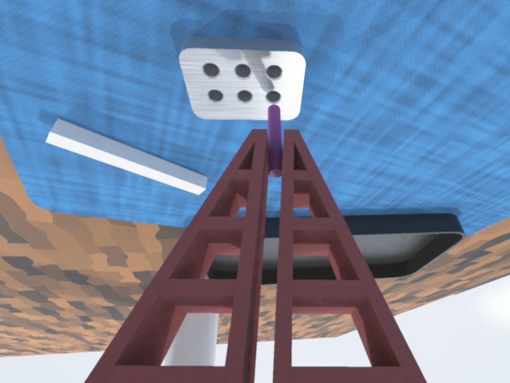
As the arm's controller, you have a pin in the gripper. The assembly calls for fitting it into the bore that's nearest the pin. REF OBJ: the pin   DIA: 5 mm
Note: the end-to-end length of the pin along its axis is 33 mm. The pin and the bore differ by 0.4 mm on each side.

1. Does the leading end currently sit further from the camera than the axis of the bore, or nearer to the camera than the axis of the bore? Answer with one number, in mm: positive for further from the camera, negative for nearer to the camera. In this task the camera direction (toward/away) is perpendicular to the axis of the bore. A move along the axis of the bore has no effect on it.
0
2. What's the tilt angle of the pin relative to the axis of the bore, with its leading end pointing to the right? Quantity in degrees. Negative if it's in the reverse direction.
0.5
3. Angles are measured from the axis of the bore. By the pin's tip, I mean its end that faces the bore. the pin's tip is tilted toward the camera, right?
no
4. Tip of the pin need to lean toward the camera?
Yes
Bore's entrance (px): [273, 97]
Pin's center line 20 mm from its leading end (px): [275, 145]
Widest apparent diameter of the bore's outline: 14 px
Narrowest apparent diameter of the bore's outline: 11 px
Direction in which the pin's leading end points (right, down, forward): [-0.07, -0.78, 0.63]
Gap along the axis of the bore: 7 mm
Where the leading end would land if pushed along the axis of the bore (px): [273, 98]
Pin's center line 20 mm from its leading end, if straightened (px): [275, 147]
